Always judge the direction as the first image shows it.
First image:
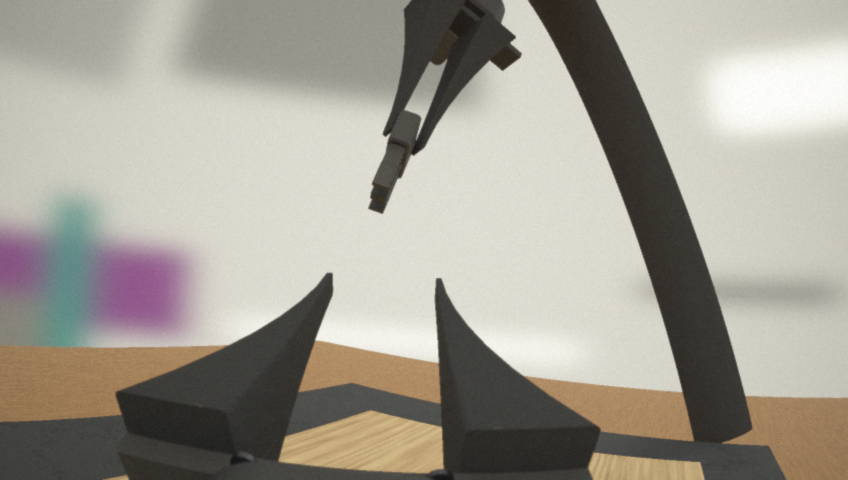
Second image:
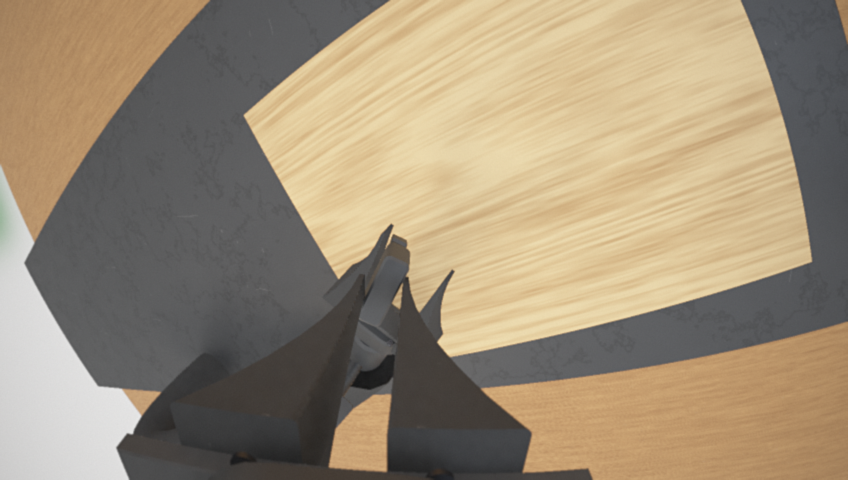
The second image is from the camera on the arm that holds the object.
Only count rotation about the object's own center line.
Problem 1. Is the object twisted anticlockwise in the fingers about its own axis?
Yes
